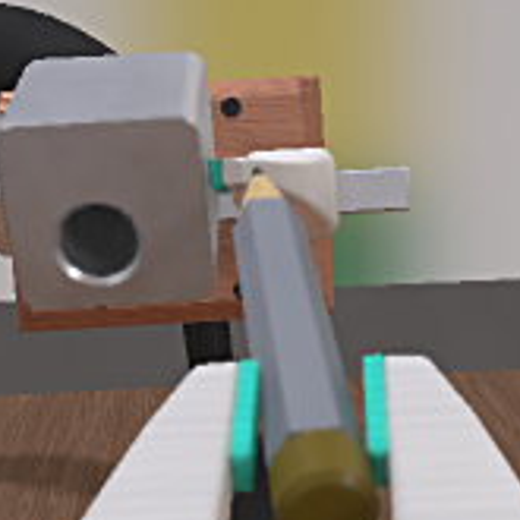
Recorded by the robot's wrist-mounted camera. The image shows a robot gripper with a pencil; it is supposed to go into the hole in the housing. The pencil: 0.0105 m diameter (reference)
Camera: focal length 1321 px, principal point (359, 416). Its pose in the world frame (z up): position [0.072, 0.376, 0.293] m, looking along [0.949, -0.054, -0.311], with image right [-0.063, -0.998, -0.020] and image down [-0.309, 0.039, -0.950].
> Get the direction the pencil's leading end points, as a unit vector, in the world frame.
[0.97, 0.07, 0.23]

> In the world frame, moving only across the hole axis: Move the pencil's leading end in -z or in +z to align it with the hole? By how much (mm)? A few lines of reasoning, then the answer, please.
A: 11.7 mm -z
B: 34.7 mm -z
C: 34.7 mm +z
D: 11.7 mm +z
Move right ≈ -23.6 mm, along [0.05, -0.98, -0.19]
Move away from the camera ≈ 17.0 mm, along [0.23, 0.20, -0.95]
z: -23.6 × -0.19 + 17.0 × -0.95 = -11.7 mm
Answer: A

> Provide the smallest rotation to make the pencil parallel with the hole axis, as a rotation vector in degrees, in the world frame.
[1, 0, -4]

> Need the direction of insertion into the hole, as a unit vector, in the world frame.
[0.97, 0.00, 0.23]

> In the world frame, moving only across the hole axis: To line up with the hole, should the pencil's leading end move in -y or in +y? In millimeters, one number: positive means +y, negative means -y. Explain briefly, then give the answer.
Move right ≈ -23.6 mm, along [0.05, -0.98, -0.19]
Move away from the camera ≈ 17.0 mm, along [0.23, 0.20, -0.95]
y: -23.6 × -0.98 + 17.0 × 0.2 = 26.5 mm
Answer: +26.5

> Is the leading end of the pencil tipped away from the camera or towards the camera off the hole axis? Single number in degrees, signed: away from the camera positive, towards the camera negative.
+1

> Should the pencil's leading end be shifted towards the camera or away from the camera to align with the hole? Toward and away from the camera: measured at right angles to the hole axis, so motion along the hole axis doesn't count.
Away

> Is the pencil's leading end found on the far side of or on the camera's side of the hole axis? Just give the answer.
Camera's side
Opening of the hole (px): (98, 244)
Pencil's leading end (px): (256, 170)
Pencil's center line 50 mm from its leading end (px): (285, 308)
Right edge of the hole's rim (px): (137, 250)
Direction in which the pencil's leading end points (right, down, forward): [-0.14, -0.51, 0.85]
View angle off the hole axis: 25°
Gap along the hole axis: 0.2 mm
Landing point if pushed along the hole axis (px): (256, 170)
